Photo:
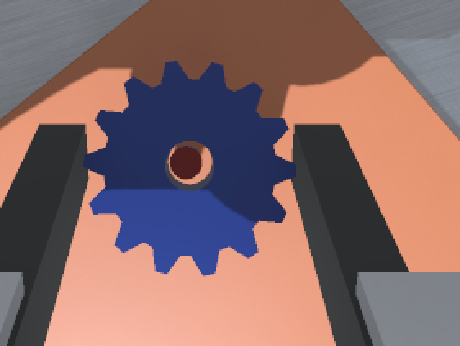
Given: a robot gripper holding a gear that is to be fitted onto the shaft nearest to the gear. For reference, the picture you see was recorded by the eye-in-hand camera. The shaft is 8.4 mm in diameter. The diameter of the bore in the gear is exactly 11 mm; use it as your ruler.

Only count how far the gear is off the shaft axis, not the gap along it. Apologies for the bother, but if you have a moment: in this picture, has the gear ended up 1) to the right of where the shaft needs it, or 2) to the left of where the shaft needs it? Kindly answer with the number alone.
1
